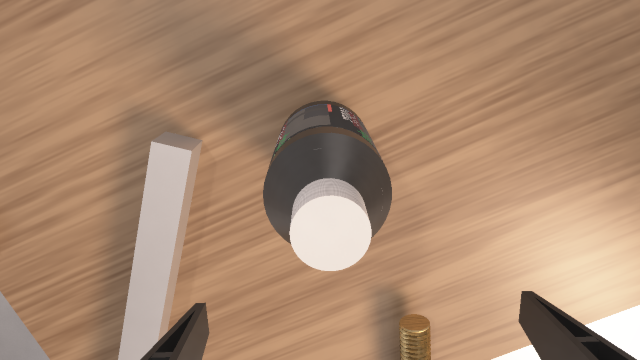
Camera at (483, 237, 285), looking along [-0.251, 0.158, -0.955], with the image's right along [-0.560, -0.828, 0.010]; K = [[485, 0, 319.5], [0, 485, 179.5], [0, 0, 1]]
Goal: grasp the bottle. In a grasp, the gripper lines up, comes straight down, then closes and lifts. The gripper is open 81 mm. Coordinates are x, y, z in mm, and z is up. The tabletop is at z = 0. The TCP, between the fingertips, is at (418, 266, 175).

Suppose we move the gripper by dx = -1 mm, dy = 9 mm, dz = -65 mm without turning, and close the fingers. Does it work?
Yes

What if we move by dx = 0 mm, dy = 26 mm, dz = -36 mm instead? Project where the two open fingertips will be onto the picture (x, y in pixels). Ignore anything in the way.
(168, 295) and (407, 286)

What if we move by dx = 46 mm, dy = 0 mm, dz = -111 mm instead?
(196, 106) and (374, 99)
